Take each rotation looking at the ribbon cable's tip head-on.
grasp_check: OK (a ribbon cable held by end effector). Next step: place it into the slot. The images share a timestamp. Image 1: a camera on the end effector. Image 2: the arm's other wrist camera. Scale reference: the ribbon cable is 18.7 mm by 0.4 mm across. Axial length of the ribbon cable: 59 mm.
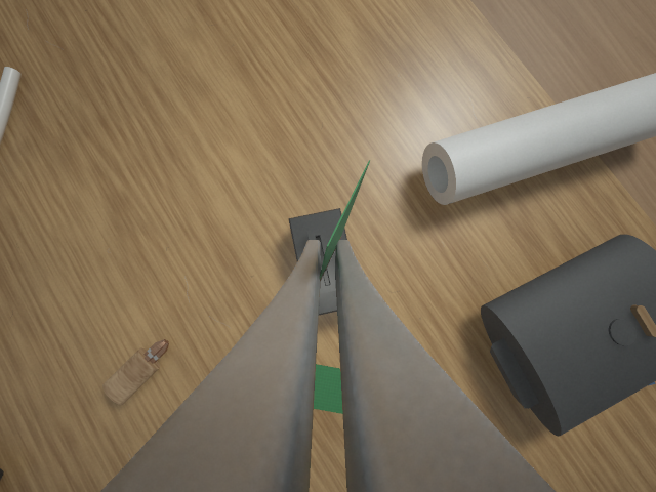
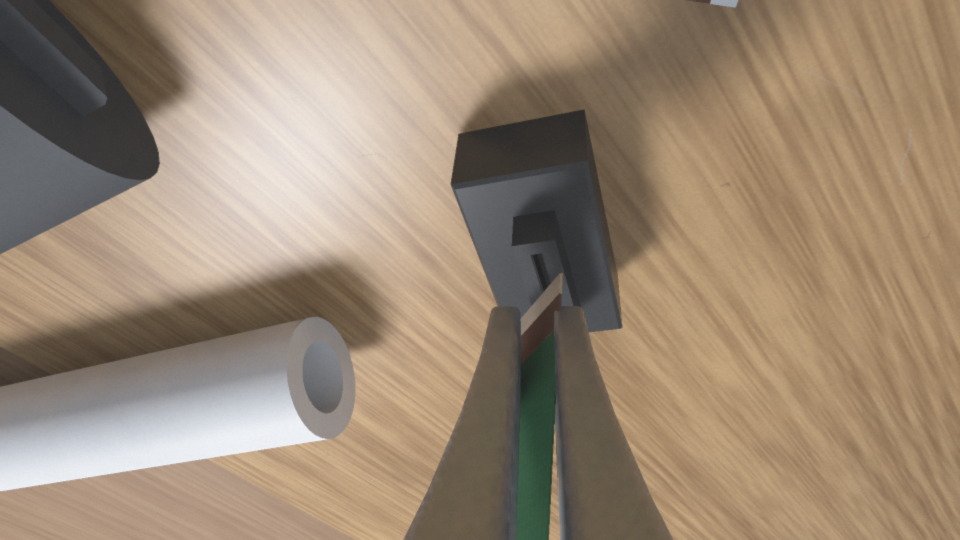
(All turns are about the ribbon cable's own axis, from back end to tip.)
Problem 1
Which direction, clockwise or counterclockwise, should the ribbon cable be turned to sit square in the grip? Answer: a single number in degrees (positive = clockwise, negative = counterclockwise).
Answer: 25

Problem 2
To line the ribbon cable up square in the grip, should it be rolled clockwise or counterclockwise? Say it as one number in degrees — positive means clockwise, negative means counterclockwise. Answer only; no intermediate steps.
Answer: 25
